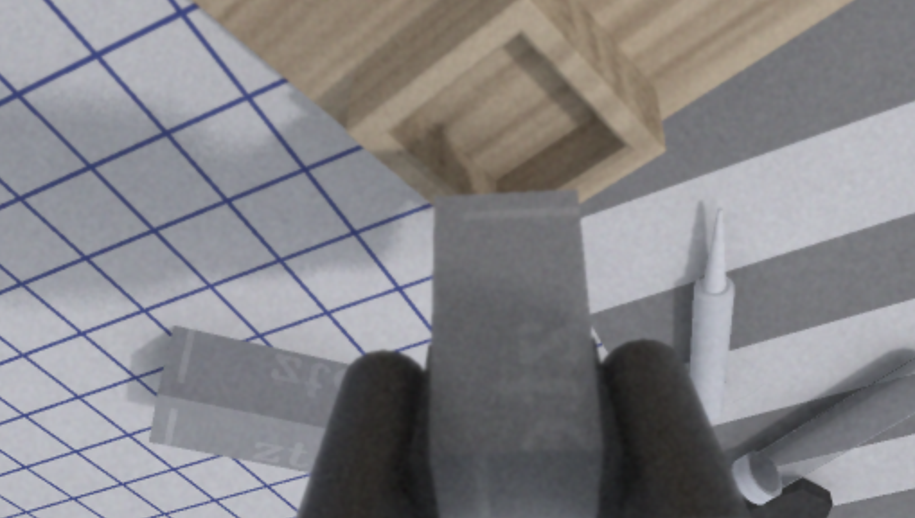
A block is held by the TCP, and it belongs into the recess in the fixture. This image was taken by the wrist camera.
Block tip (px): (507, 243)
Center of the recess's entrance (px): (507, 143)
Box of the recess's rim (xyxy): [386, 36, 626, 231]
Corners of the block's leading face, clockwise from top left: (434, 196), (577, 189), (573, 286), (445, 291)
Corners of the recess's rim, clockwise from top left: (386, 136), (519, 36), (626, 150), (496, 231)
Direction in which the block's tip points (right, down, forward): [0.00, -0.81, 0.58]
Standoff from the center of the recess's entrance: 23 mm
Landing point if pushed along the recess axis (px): (505, 148)
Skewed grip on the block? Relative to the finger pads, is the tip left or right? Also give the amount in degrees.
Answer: 0°
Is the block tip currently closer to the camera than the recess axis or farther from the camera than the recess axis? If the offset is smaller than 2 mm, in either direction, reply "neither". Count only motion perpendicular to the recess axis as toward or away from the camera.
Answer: neither
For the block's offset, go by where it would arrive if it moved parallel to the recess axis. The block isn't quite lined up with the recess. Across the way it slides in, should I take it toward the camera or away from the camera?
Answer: toward
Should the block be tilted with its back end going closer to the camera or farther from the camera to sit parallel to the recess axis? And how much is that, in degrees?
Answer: Closer, 1°
